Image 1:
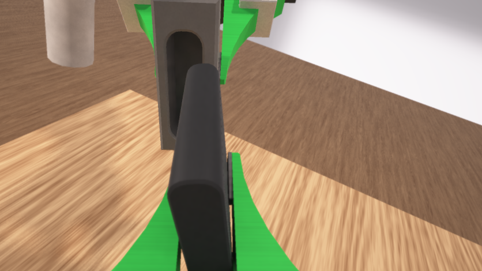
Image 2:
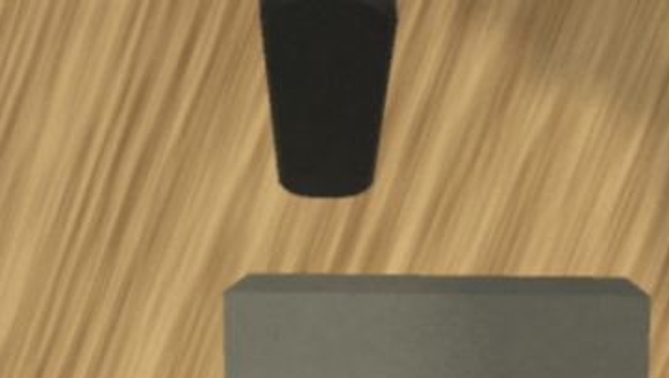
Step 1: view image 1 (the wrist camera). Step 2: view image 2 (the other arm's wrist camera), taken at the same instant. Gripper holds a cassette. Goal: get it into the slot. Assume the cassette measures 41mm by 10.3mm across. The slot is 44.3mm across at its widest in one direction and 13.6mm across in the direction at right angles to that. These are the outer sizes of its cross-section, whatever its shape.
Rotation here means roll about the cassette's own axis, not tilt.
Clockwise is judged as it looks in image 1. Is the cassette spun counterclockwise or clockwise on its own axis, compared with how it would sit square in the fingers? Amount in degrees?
Counterclockwise, 7 degrees

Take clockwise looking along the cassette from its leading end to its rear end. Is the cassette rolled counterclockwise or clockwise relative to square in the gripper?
Clockwise

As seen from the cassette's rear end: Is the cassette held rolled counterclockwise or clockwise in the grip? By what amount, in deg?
Counterclockwise, 7 degrees

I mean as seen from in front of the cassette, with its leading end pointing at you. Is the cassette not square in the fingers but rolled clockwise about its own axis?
Yes
